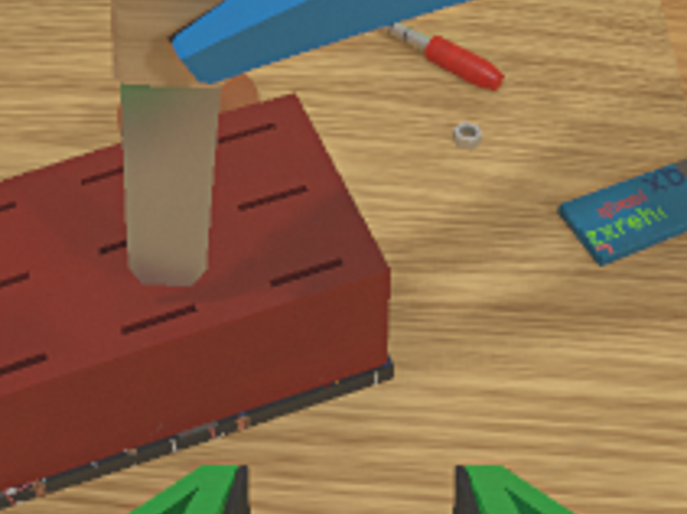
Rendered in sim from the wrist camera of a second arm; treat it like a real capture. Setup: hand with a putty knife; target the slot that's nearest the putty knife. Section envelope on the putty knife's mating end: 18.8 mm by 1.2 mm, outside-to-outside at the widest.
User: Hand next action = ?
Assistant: Tilt the putty knife's top 8 deg left and 8 deg to the far side, pivoting on its tip. Turn it 17 deg counterclockwise, as seen from its top. Move the putty knife 5 mm left and 2 mm to the near side. Then slide it straight in.
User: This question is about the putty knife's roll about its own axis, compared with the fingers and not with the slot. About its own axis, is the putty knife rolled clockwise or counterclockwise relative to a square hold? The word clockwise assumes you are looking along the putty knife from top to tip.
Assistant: clockwise
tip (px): x=167, y=284
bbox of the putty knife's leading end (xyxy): [142, 282, 191, 286]
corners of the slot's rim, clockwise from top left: x=120, y=327, x=194, y=303, x=196, y=311, x=122, y=335
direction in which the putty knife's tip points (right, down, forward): [-0.17, 0.47, 0.86]
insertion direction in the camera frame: [0.01, 0.55, 0.83]
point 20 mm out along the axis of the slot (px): x=143, y=271
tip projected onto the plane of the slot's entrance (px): x=174, y=309
